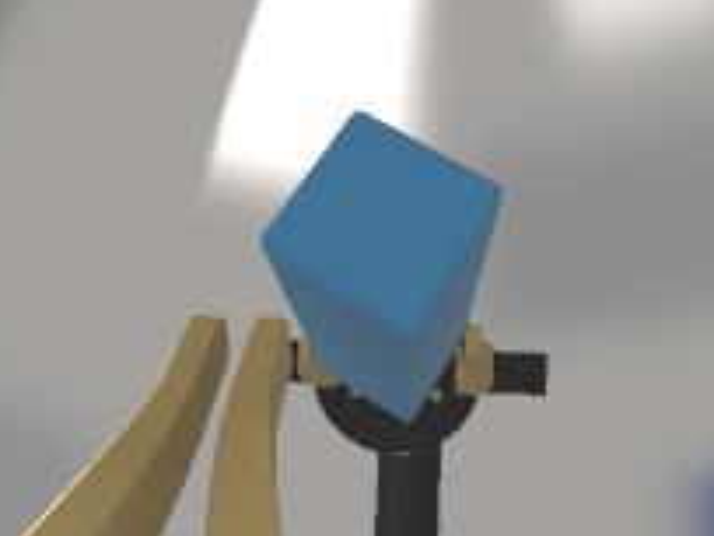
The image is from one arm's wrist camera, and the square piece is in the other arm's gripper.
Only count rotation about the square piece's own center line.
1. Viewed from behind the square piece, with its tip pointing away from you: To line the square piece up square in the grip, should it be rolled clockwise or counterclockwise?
Clockwise
